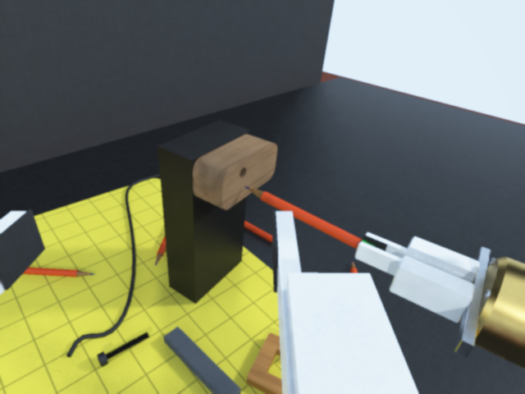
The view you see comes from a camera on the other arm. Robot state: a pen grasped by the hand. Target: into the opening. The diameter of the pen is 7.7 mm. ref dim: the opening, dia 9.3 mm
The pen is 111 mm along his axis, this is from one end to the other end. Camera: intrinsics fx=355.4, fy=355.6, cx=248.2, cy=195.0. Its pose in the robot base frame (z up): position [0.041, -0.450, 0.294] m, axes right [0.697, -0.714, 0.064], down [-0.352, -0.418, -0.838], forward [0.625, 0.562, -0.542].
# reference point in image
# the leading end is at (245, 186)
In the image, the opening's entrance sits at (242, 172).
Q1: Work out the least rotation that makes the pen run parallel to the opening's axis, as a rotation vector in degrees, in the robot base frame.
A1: [-6, -1, -2]
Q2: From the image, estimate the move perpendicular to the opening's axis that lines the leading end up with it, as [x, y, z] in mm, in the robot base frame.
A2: [-1.5, -0.3, 13.0]
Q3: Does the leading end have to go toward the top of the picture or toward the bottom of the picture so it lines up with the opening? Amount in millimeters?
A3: up, 9.7 mm
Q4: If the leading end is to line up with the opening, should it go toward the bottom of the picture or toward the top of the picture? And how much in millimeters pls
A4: up, 9.7 mm
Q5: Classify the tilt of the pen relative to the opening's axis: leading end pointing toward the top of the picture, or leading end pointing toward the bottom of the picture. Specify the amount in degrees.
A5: up, 4°
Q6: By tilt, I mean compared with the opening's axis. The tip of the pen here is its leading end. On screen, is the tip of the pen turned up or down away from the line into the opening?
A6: up
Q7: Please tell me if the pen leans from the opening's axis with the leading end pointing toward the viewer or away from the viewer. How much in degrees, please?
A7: toward, 5°
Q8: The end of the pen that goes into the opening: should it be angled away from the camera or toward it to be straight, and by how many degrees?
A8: Away from the camera, 5°
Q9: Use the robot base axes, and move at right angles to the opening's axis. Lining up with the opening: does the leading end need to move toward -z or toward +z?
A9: +z
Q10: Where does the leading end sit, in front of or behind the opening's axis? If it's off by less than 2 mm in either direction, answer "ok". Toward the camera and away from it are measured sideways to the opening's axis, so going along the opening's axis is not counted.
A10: behind
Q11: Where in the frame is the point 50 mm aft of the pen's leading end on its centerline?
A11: (298, 213)
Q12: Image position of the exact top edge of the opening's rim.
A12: (245, 167)
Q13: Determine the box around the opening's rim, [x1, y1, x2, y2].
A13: [239, 167, 246, 178]
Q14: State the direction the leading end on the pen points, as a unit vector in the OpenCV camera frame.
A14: [-0.83, -0.42, 0.37]
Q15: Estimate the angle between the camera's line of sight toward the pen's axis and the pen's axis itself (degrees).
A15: 67°
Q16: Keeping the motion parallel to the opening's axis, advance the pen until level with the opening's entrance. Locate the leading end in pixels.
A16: (243, 185)
